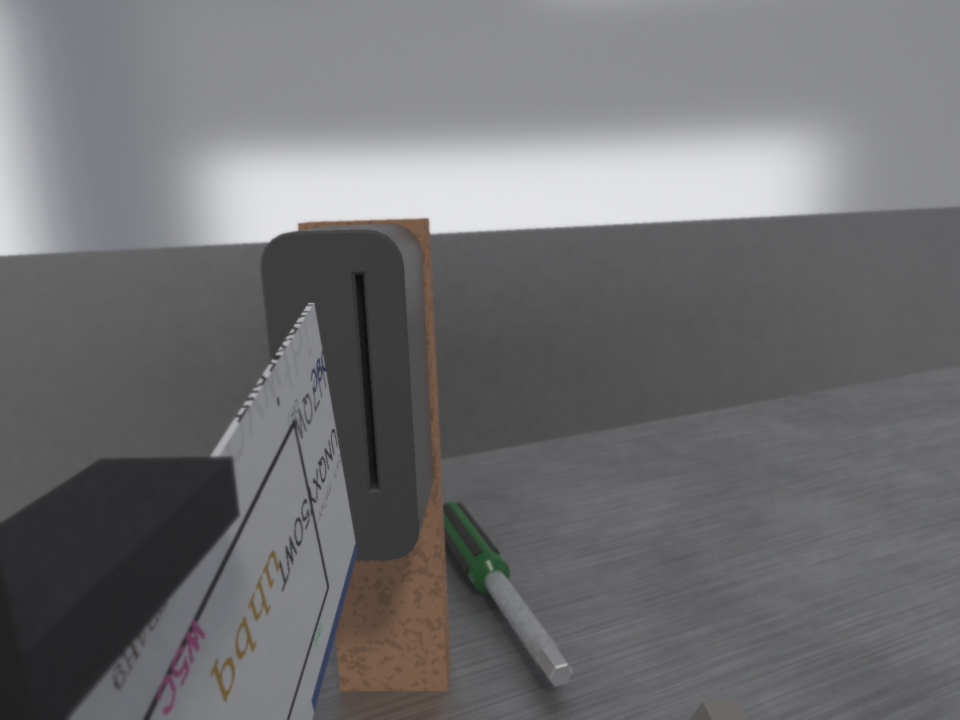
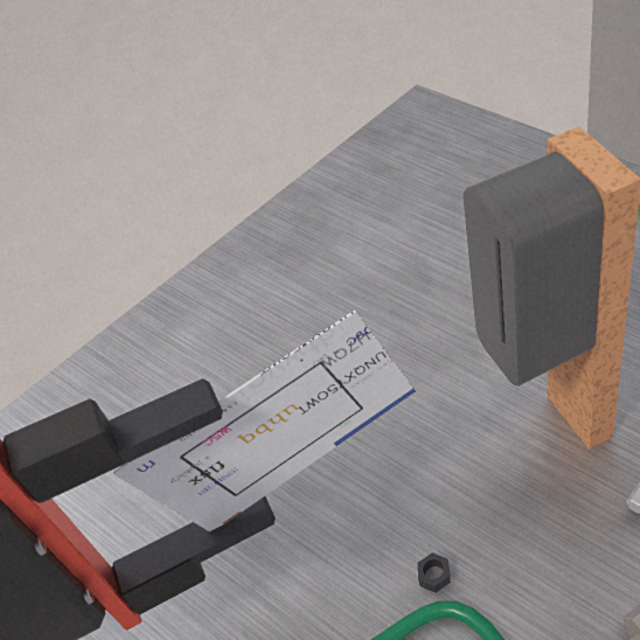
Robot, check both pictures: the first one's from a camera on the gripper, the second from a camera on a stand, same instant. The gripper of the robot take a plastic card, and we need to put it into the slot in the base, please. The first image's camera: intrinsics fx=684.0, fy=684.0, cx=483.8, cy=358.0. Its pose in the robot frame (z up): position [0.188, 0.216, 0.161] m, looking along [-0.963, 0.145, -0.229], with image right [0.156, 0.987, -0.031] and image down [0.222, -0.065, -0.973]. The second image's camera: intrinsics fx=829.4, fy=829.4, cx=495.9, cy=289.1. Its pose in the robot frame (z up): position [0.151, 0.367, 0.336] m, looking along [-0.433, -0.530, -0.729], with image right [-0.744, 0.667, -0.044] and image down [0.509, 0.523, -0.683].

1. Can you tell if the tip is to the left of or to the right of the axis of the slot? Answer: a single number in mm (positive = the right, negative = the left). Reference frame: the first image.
4.1
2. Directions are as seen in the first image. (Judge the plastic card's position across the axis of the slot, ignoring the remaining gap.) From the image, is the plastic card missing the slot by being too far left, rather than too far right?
No
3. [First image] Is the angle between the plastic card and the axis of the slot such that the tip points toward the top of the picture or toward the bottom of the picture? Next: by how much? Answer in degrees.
Up, 15.2°
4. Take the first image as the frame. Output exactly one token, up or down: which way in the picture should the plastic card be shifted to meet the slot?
down
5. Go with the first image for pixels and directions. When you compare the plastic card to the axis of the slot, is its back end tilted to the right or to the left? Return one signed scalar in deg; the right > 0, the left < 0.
0.0
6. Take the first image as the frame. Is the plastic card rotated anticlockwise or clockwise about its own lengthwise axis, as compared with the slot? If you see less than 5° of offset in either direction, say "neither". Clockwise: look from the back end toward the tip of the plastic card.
neither
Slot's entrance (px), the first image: [366, 386]
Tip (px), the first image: [335, 440]
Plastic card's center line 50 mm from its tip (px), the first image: [238, 692]
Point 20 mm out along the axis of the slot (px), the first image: [348, 411]
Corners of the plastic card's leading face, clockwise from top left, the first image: [310, 310], [315, 310], [356, 547], [352, 547]
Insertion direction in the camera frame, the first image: [0.03, -0.23, 0.97]
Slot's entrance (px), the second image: [500, 296]
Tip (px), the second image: [387, 353]
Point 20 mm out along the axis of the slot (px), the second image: [451, 318]
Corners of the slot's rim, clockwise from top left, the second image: [495, 239], [498, 242], [504, 345], [501, 342]
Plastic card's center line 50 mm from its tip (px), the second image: [260, 440]
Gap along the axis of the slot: 46.6 mm
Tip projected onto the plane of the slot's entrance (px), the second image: [506, 297]
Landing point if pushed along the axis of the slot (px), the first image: [382, 374]
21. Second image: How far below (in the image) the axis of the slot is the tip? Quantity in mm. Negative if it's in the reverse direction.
1.4
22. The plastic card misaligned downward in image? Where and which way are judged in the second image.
Yes
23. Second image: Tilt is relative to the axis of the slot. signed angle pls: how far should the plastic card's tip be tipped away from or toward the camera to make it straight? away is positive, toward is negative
+12.3°
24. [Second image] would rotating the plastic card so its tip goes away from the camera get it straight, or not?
yes
